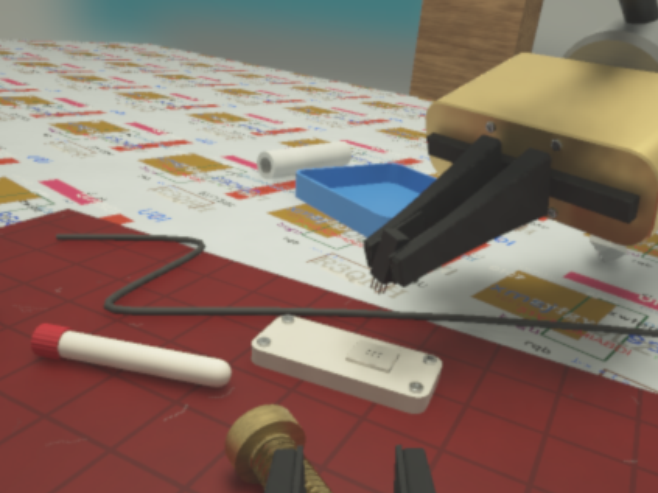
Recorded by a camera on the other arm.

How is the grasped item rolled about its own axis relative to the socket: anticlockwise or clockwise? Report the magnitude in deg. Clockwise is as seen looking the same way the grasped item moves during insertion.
Unclear from this view: somewhere between 45° clockwise and 3° anticlockwise. I'd look again from closer, or from another side.
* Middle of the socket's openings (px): (373, 353)
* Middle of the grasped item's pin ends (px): (377, 290)
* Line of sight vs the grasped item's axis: 62°
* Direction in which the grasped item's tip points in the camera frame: [-0.25, 0.81, 0.53]
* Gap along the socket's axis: 29.4 mm
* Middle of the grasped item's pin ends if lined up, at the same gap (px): (382, 292)
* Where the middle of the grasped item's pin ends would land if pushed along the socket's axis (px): (368, 351)
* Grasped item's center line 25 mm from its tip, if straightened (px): (385, 232)
